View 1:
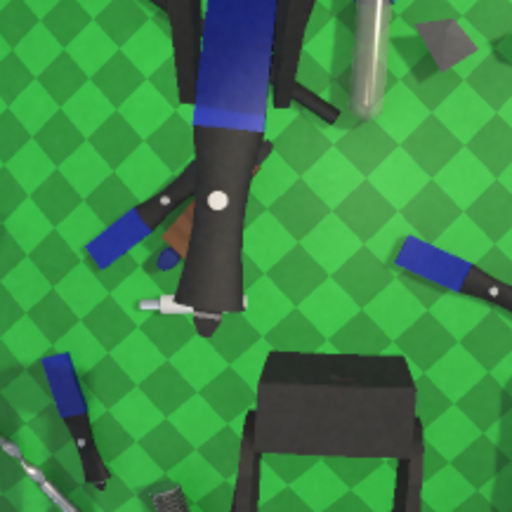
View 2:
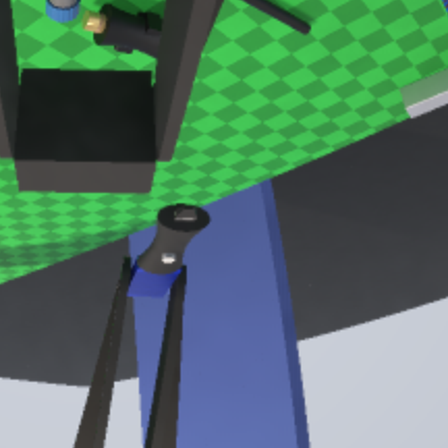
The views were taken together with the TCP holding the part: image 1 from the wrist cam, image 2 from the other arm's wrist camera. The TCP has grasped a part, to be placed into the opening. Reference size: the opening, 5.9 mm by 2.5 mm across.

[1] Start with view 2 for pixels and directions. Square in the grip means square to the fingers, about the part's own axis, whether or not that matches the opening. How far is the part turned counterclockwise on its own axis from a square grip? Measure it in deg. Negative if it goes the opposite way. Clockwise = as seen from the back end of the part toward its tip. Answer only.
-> -7

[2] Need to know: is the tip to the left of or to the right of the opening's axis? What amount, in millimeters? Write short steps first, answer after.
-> Tip at [189, 207], opening at [78, 174]
Gap along the axis ≈ 8.7 mm
Pushed straight in, it lands at [194, 192]
Its miss has a component of 117.4 px right
Scale that way ≈ 3.98 px/mm
Offset = 117.4 / 3.98 = 29.5 mm
Answer: Right, 29.5 mm

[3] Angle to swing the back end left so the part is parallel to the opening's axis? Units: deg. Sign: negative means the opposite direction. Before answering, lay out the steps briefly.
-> Tip at [189, 207]
50 mm back along its center line: [156, 268]
If it were straight, that would be at [166, 272]
The difference has a component of 10.3 px left
At about 2.99 px/mm, that's 10.3 / 2.99 = 3.4 mm
Its back end leans asin(3.4 / 50) = 4° that way, so its tip points right
Answer: -4

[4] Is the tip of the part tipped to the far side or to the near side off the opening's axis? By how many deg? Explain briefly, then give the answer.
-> Tip at [189, 207]
50 mm back along its center line: [156, 268]
If it were straight, that would be at [166, 272]
The difference has a component of 1.6 px to the far side
At about 2.79 px/mm, that's 1.6 / 2.79 = 0.6 mm
Its back end leans asin(0.6 / 50) = 1° that way, so its tip points to the near side
Answer: Near side, 1°
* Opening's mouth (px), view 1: [344, 378]
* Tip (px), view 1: [205, 336]
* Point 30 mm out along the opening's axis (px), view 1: [353, 239]
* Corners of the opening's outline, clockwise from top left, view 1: [330, 376], [358, 377], [359, 381], [330, 380]
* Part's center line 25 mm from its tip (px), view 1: [218, 218]
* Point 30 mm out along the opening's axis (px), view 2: [78, 223]
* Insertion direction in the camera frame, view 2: [0.01, -0.53, -0.85]
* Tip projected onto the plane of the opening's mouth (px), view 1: [203, 376]

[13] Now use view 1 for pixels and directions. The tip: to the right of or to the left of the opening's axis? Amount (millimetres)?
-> Left, 29.4 mm

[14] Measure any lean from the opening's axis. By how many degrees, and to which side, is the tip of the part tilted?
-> 4° to the left

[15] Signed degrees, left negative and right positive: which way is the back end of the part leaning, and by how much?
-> +4°
